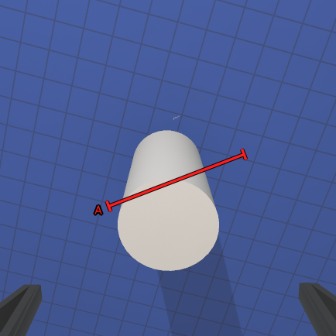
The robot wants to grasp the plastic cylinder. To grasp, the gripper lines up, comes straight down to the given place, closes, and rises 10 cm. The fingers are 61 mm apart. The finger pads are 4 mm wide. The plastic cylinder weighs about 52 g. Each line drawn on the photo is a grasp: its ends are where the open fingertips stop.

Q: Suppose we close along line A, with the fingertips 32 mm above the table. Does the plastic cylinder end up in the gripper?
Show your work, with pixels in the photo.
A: Open fingertips: (108, 206) and (243, 154)
Way in: clear.
The fingers overlap it by 33 mm from their tips.
Width at the pads: 33 mm
Once gripped, the pads press on it head-on.
Weight: about 52 g
Center of mass: (167, 188), 2 mm horizontally from the middle of where it's gripped
The pads can hold that.
Answer: Yes
